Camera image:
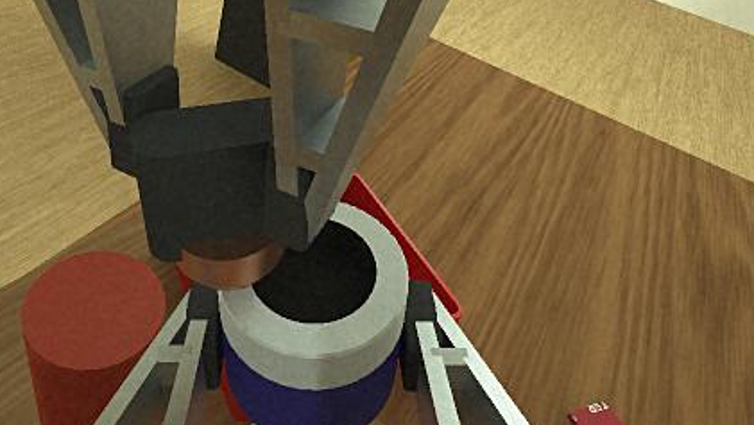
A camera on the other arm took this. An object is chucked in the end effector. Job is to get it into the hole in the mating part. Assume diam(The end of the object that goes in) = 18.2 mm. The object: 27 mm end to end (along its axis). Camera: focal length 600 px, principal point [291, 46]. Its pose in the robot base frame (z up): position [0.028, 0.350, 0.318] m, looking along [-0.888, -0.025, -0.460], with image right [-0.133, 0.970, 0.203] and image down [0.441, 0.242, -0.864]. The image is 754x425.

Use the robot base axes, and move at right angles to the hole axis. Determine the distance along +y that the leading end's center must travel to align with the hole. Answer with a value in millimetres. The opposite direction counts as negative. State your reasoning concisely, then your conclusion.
Move right ≈ 13.1 mm, along [-0.18, 0.96, 0.21]
Move farther from the camera ≈ -1.8 mm, along [-0.98, -0.19, 0.04]
y: 13.1 × 0.96 + -1.8 × -0.19 = 12.9 mm
=> +12.9
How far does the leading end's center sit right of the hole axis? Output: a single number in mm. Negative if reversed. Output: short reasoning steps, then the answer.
Leading end at [231, 257], hole at [312, 265]
Gap along the axis ≈ 0.7 mm
Pushed straight in, it lands at [231, 260]
Its miss has a component of 80.8 px left
Scale that way ≈ 6.15 px/mm
Offset = 80.8 / 6.15 = 13.1 mm
=> -13.1
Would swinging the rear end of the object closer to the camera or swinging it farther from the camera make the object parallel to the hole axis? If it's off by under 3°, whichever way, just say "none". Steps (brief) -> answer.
If it were straight, the object would be seen about 40° from end-on
It's seen about 40° from end-on
Its rear end leans 40 - 40 = 0°
=> none
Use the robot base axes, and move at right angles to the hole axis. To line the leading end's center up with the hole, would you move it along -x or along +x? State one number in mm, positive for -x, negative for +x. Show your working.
Move right ≈ 13.1 mm, along [-0.18, 0.96, 0.21]
Move farther from the camera ≈ -1.8 mm, along [-0.98, -0.19, 0.04]
x: 13.1 × -0.18 + -1.8 × -0.98 = -0.6 mm
=> +0.6
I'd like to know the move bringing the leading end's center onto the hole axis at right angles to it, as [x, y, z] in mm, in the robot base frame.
[-0.7, 13.0, 2.6]
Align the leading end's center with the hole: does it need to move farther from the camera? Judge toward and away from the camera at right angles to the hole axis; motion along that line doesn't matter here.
No
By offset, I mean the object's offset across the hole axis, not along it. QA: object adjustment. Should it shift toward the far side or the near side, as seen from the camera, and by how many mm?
Near side, 1.8 mm
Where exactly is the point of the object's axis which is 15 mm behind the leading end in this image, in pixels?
[225, 189]
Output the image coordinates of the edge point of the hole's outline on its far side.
[307, 217]
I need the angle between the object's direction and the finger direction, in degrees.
5
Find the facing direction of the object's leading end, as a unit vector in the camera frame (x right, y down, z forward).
[0.00, 0.86, 0.51]
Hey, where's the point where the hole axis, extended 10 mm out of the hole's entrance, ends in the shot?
[313, 221]
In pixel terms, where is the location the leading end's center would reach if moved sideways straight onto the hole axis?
[312, 262]
